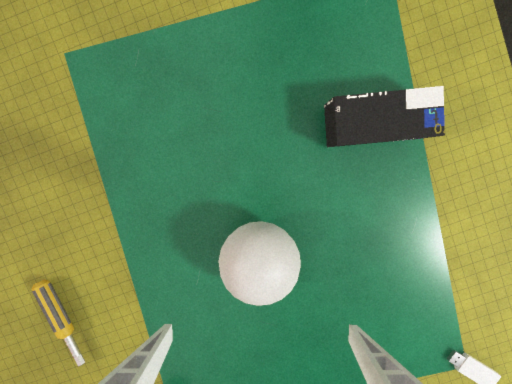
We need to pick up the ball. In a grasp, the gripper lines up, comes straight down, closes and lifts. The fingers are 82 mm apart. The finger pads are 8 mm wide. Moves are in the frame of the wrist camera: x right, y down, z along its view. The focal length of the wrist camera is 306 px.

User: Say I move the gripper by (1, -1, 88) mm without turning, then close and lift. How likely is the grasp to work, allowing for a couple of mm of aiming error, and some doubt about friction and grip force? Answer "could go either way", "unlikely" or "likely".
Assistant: unlikely

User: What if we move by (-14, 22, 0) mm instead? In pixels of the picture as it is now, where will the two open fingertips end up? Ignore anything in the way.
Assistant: (142, 380) and (319, 381)

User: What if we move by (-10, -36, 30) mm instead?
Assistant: (169, 243) and (314, 243)

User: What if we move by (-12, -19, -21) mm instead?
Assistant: (127, 309) and (334, 309)

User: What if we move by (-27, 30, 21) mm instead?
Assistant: (132, 370) and (286, 370)

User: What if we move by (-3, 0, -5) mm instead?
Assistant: (162, 337) and (344, 337)

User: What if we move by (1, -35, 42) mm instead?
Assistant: (193, 242) and (329, 242)

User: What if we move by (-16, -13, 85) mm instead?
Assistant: (182, 262) and (293, 262)
